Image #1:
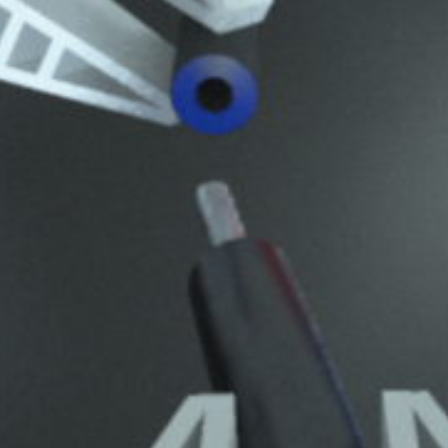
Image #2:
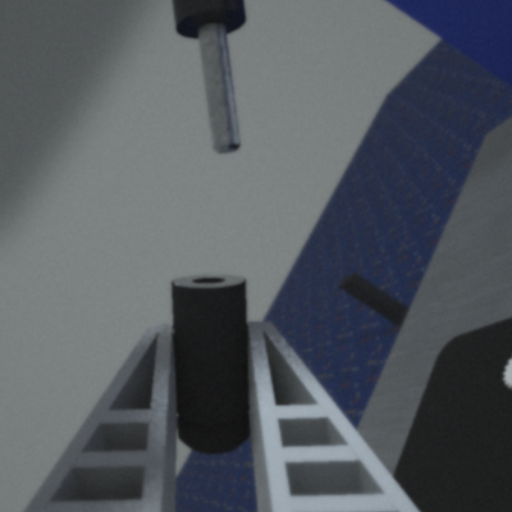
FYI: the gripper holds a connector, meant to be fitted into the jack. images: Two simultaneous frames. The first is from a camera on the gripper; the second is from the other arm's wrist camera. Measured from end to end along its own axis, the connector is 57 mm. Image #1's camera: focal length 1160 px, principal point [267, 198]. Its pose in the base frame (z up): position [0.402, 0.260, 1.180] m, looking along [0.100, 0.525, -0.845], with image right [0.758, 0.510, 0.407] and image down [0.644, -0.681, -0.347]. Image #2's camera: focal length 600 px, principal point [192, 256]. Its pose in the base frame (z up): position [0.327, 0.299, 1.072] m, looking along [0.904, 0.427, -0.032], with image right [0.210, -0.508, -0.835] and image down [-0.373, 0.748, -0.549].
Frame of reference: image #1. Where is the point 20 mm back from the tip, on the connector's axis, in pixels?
[245, 295]

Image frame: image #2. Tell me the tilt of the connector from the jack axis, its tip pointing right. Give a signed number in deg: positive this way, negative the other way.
6

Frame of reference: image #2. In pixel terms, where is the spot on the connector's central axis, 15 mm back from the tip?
[213, 45]

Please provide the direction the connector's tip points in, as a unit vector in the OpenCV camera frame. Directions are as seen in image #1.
[-0.19, -0.46, 0.87]

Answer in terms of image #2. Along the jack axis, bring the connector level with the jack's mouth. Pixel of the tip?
[231, 277]

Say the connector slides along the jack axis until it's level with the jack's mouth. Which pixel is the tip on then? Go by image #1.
[216, 123]

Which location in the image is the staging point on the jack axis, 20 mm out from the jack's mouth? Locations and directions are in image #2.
[203, 137]

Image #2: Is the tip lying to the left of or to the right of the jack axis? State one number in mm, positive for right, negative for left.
3.2

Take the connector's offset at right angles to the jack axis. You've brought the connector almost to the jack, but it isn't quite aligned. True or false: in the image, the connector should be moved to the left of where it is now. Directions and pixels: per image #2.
True

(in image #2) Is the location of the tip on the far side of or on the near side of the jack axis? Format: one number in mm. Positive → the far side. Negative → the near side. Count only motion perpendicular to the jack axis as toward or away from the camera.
1.9

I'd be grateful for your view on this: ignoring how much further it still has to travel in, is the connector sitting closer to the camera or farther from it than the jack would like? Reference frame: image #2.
farther

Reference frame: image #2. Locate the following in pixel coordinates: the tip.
[227, 151]

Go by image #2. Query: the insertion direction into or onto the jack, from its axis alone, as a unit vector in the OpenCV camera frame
[0.04, 0.99, 0.14]

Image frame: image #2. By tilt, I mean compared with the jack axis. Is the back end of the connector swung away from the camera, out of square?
Yes

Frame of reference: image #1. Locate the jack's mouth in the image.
[214, 95]

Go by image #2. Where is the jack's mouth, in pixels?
[208, 280]

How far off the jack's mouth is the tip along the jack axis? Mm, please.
18.0 mm

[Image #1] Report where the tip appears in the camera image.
[212, 195]

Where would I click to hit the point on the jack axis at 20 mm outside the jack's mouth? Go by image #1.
[209, 173]

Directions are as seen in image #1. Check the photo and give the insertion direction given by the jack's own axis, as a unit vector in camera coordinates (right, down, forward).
[-0.02, -0.48, 0.88]

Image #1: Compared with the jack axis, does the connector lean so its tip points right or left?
Left
